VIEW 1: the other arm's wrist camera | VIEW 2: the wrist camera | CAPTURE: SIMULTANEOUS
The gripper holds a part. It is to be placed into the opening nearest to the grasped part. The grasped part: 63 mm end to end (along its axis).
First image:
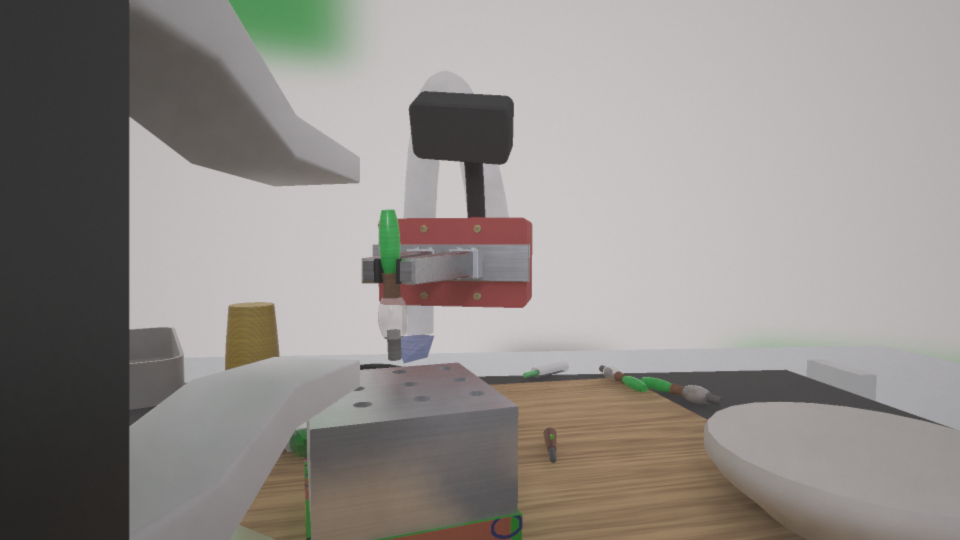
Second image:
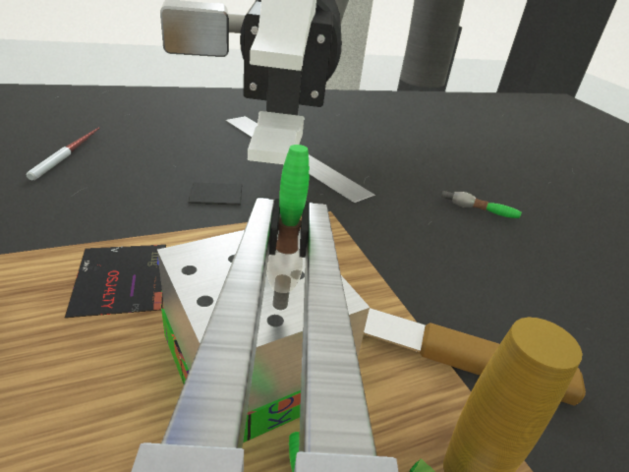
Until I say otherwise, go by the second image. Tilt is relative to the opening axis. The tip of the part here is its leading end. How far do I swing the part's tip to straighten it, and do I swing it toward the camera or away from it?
1.9°, away from the camera
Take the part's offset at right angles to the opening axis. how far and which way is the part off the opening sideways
1 mm right
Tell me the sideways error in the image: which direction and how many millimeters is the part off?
Right, 1 mm
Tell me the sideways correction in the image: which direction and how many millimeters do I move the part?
Left, 1 mm
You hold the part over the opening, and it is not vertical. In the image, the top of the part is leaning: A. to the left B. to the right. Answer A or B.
B
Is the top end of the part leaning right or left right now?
Right
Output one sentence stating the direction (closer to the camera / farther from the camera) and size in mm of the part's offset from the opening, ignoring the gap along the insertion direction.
The part is 2 mm farther from the camera.
